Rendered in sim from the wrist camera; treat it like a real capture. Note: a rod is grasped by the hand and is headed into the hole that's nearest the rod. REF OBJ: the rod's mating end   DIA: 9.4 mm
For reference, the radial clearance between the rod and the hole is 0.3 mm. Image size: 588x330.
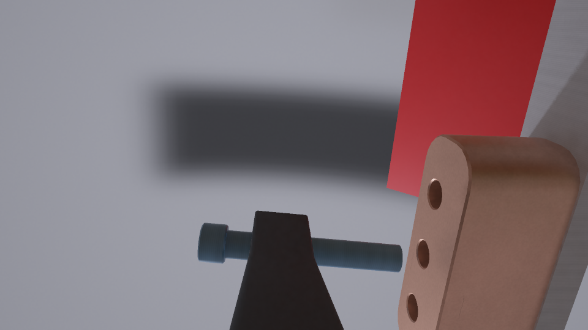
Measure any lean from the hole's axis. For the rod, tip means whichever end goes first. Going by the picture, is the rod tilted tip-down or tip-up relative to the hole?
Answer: tip-down

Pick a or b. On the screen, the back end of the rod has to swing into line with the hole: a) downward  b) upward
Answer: a

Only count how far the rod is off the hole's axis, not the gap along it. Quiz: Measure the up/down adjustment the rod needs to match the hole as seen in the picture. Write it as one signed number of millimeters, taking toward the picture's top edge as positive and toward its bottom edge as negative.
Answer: +1.5 mm

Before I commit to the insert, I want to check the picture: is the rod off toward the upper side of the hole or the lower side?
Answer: It's off toward the lower side in the picture.

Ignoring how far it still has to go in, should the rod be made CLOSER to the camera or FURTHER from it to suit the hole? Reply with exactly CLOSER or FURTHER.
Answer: FURTHER

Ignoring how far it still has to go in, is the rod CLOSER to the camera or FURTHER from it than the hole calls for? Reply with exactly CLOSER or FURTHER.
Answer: CLOSER

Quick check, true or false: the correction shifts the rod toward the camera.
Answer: False

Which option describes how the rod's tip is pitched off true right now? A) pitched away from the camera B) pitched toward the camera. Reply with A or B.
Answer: B
